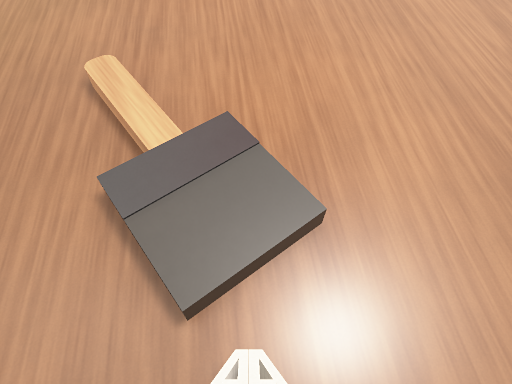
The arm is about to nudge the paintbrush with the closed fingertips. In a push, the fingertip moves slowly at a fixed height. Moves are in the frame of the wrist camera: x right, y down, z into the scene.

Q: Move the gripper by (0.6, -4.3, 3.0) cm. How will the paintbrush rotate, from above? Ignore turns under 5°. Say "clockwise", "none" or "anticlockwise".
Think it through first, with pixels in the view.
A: The push goes from (248, 361) to (265, 222).
In the view, it goes mostly up.
The center of mass is at (182, 167).
The push's line passes right of the center of mass.
Pushing up, right of the center of mass, turns it counterclockwise.
Answer: anticlockwise

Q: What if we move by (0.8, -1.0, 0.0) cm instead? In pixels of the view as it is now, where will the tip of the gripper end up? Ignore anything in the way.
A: (271, 331)
